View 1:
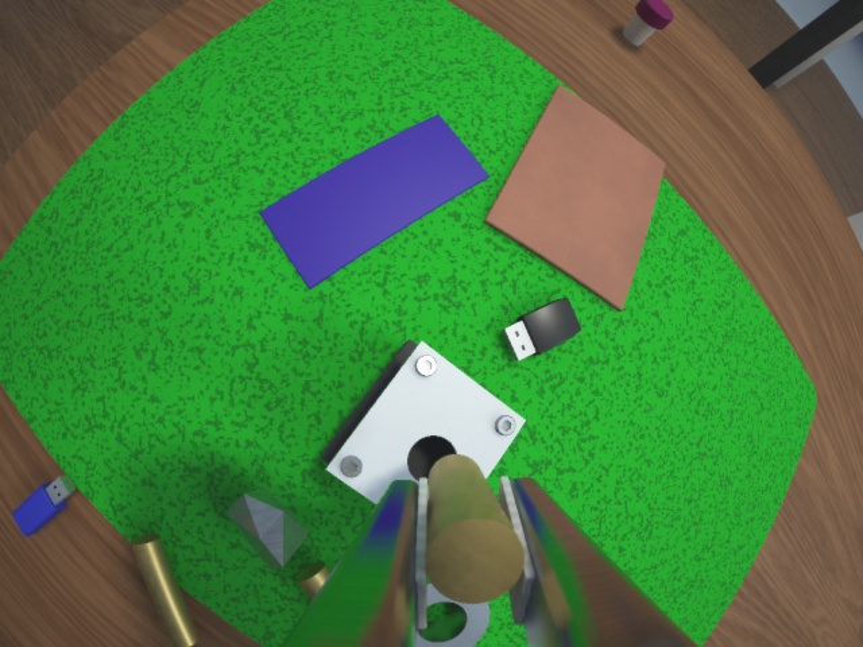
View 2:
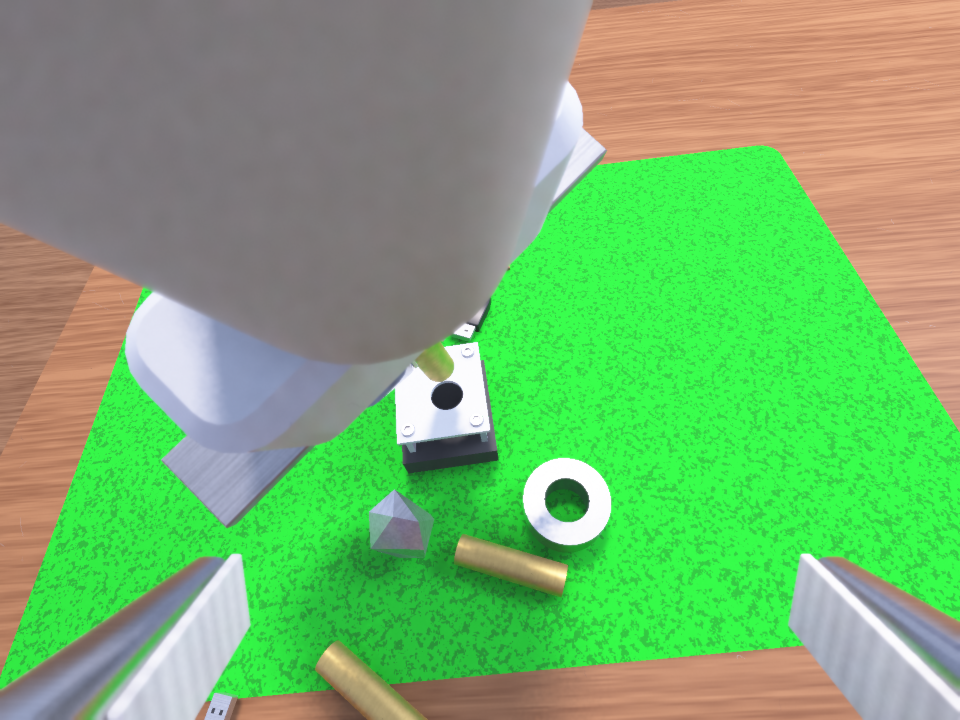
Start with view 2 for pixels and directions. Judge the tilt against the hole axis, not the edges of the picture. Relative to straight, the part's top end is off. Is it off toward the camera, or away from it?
toward

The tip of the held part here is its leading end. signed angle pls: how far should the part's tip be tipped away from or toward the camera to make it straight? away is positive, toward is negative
-6.0°

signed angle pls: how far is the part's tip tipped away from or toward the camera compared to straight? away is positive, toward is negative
+6.0°

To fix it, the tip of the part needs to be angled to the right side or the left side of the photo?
It needs to be angled to the left side.
